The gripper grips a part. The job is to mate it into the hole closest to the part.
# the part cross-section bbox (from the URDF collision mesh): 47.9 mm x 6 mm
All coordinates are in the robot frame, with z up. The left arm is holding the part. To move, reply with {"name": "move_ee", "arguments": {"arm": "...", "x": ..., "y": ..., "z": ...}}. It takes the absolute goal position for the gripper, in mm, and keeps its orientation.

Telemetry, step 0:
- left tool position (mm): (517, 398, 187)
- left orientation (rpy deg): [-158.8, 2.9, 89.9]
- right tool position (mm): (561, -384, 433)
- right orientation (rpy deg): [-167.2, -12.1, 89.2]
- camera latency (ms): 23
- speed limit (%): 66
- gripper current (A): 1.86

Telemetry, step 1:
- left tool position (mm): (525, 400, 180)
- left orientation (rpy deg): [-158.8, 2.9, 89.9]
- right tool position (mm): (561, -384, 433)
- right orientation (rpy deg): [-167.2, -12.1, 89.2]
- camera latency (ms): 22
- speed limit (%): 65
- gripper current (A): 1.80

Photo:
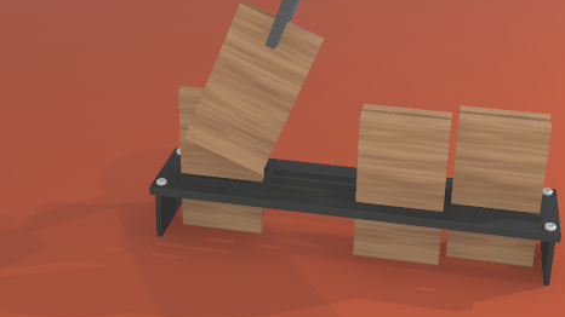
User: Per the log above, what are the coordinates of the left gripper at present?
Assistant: (525, 400, 180)
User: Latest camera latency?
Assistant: 22 ms
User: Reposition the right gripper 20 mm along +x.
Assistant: {"name": "move_ee", "arguments": {"arm": "right", "x": 581, "y": -384, "z": 433}}
